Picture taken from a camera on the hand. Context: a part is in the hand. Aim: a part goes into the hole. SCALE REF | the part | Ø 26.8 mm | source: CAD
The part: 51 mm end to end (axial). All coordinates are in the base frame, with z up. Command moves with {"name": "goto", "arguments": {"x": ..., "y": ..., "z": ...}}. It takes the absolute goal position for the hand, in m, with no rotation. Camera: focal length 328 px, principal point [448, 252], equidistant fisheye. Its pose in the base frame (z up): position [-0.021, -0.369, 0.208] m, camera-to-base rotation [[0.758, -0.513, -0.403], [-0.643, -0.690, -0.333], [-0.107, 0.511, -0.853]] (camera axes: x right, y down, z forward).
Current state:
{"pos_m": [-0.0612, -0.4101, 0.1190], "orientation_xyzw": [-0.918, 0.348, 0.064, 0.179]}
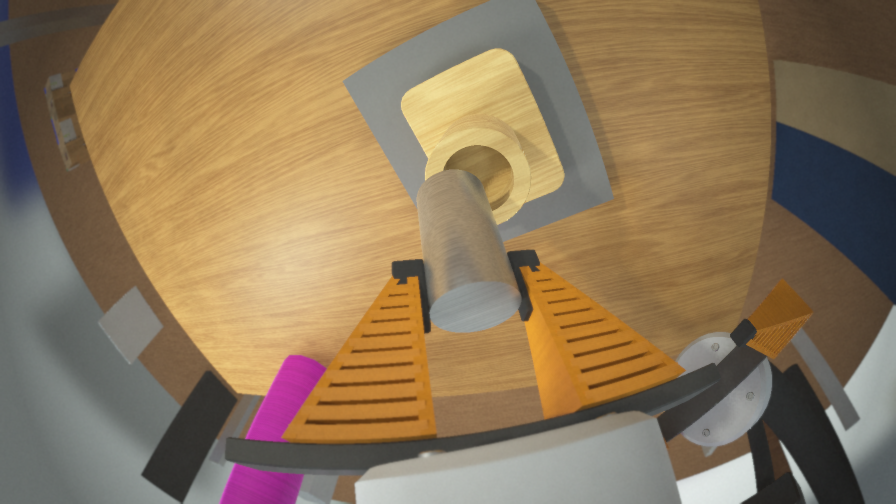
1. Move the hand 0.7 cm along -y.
{"name": "goto", "arguments": {"x": -0.0612, "y": -0.4171, "z": 0.1190}}

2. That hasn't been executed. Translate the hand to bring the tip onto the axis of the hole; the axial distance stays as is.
{"name": "goto", "arguments": {"x": -0.0500, "y": -0.4125, "z": 0.1190}}
